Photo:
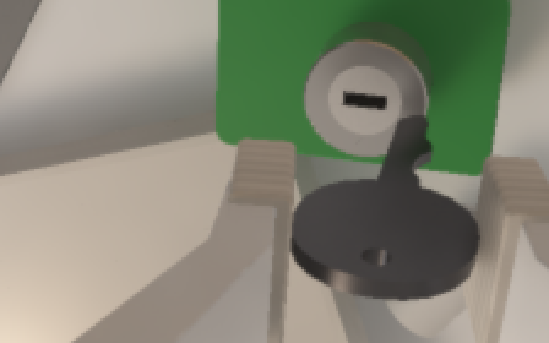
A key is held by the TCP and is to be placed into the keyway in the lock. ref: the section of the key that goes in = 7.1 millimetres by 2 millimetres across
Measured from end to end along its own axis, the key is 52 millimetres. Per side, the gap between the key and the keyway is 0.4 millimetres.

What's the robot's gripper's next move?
Tilt the key's rear end 3° to the near side, pivoting on its tip. Move the key 10.4 mm left. Then slide it straight in.
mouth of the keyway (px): (364, 100)
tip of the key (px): (420, 120)
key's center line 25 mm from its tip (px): (399, 188)
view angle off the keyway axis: 23°
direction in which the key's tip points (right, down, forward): [0.21, -0.39, 0.89]
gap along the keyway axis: 2.2 mm
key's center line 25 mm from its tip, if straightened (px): (406, 182)
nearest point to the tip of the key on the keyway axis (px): (363, 105)
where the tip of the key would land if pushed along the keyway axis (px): (421, 115)
